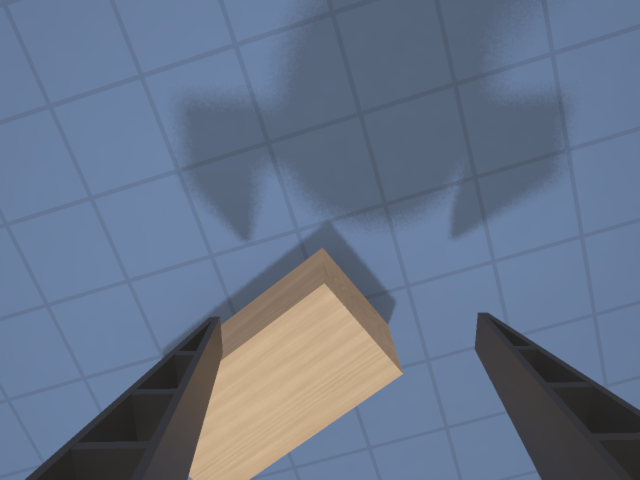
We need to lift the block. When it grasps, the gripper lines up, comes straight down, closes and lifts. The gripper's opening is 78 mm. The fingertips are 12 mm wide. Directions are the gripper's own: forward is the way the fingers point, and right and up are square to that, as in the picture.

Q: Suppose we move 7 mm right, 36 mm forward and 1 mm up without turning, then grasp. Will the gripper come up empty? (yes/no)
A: yes

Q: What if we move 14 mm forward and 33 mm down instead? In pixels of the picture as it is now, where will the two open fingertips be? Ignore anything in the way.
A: (234, 400) and (456, 397)

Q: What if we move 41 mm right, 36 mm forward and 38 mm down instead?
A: (347, 378) and (544, 374)

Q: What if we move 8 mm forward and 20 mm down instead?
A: (229, 378) and (463, 375)

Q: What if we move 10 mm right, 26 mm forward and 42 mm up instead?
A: (256, 182) and (493, 179)
